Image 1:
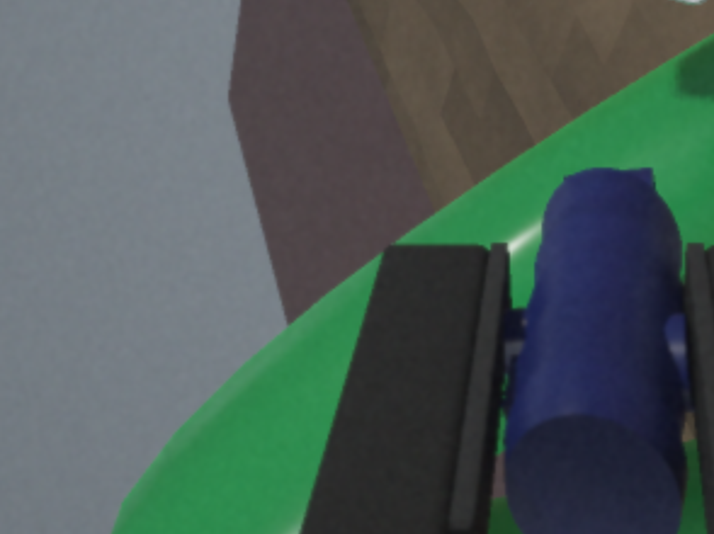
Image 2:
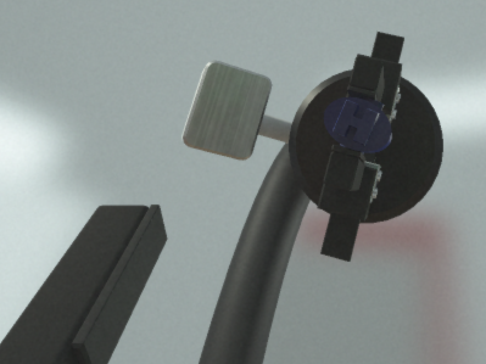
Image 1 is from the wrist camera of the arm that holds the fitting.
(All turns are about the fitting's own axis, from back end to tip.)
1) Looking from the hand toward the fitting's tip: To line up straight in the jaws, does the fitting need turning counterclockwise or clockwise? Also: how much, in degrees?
Clockwise, 10 deg
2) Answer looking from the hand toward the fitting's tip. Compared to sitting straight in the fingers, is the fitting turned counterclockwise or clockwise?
Counterclockwise
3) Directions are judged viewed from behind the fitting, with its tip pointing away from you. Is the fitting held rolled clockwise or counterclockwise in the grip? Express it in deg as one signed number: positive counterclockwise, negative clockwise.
+10
